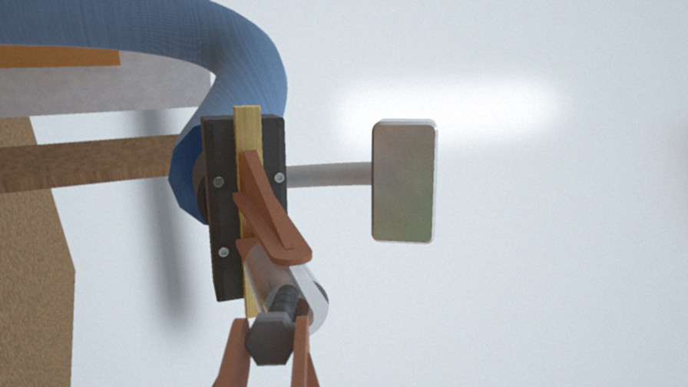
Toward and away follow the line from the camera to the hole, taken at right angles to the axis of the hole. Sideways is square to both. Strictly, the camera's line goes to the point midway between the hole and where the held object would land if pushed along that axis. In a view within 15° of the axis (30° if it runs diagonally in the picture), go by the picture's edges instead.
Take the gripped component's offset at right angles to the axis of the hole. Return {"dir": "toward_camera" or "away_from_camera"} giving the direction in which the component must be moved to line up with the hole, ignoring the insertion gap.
{"dir": "away_from_camera"}
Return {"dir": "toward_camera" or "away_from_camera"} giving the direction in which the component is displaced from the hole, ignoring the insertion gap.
{"dir": "toward_camera"}
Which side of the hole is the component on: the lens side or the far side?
the lens side
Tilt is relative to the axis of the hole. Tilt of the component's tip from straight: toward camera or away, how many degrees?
Away, 19°
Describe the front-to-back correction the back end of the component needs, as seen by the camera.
Leaning away from the camera
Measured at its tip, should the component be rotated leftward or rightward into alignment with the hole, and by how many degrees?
Leftward, 11°
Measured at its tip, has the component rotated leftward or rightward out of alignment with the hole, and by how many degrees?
Rightward, 11°
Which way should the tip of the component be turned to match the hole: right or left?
Left
